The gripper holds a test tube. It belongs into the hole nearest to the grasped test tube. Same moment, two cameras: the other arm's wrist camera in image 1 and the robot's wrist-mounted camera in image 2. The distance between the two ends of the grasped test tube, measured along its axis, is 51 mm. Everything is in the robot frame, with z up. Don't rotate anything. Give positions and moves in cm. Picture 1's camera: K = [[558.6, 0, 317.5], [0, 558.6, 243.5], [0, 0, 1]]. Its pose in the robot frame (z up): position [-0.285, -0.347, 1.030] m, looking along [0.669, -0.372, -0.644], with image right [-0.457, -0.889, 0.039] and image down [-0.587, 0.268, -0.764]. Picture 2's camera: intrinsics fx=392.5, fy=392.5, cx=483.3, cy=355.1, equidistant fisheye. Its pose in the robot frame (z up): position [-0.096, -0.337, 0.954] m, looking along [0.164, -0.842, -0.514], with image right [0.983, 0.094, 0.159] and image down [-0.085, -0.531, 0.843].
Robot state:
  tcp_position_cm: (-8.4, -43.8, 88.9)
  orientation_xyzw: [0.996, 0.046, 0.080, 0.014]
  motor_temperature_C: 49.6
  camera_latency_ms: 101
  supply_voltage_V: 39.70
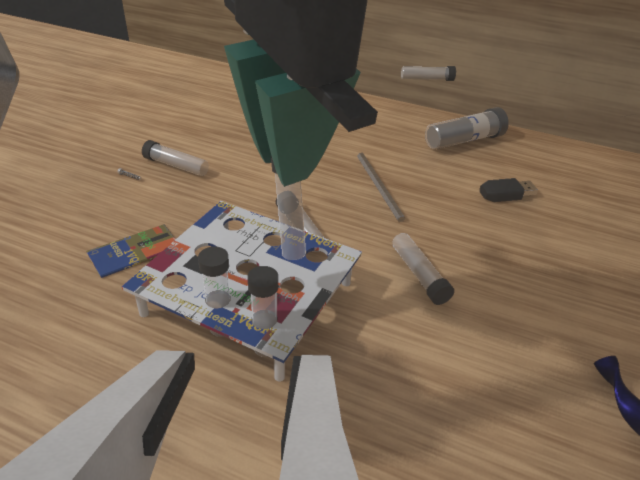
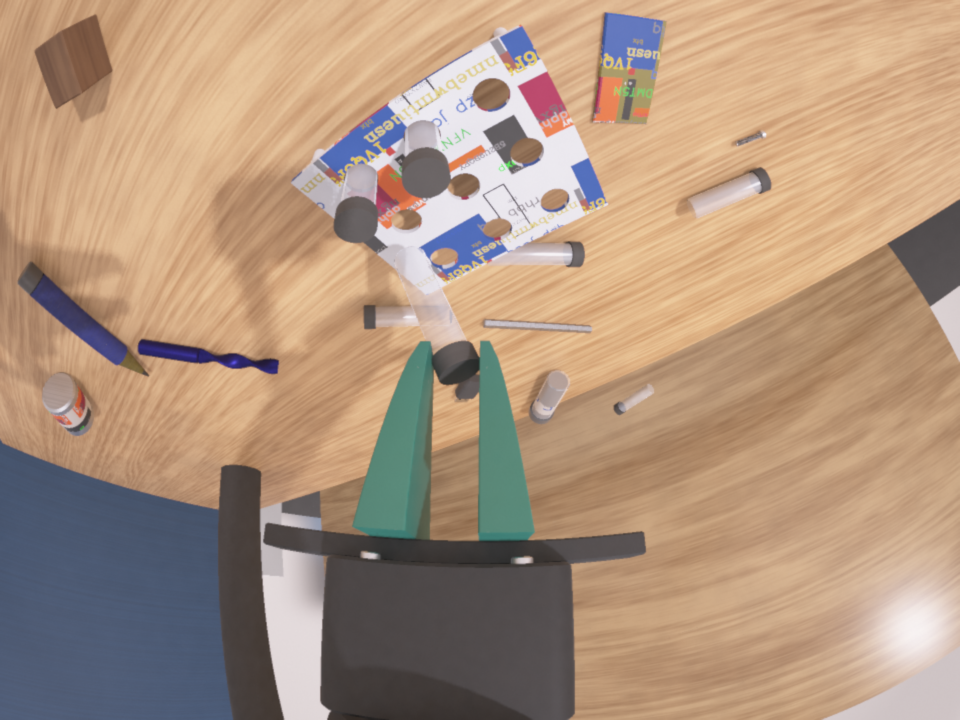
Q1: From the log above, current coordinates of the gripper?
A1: (-8.4, -43.8, 88.9)
